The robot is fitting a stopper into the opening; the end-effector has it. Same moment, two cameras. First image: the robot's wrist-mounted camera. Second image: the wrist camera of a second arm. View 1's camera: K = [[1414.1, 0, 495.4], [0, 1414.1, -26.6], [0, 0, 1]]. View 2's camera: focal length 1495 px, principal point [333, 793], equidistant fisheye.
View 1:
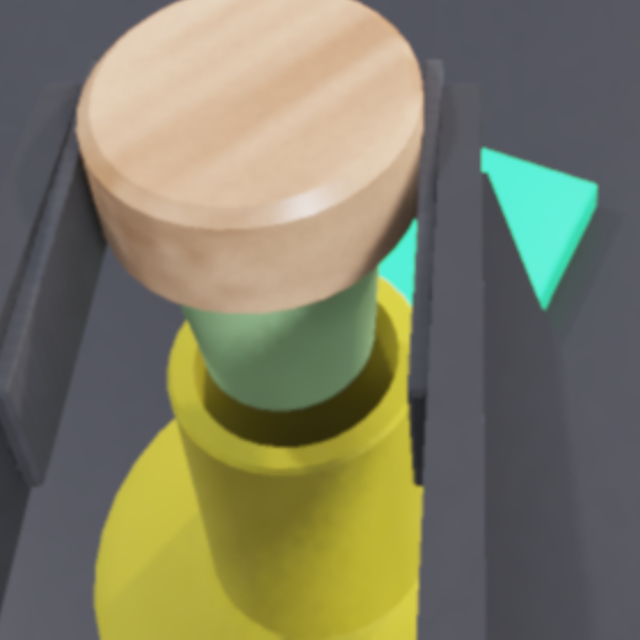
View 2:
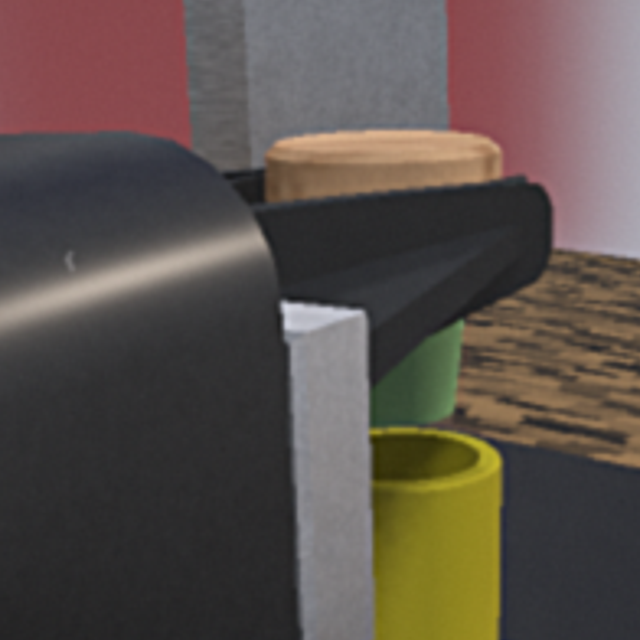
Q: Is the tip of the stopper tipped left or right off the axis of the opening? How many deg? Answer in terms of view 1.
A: 0°

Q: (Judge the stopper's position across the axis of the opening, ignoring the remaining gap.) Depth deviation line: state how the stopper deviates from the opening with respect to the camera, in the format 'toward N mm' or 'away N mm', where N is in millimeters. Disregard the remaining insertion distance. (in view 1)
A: toward 2.2 mm
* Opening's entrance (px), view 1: [296, 355]
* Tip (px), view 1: [289, 335]
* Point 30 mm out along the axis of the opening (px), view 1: [259, 111]
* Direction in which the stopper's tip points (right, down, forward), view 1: [0.00, 0.76, 0.64]
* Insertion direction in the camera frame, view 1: [0.00, 0.76, 0.64]
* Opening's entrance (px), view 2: [399, 455]
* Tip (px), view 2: [388, 408]
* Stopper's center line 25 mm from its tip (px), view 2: [383, 176]
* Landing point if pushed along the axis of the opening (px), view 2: [389, 461]
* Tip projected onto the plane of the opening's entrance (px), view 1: [295, 377]
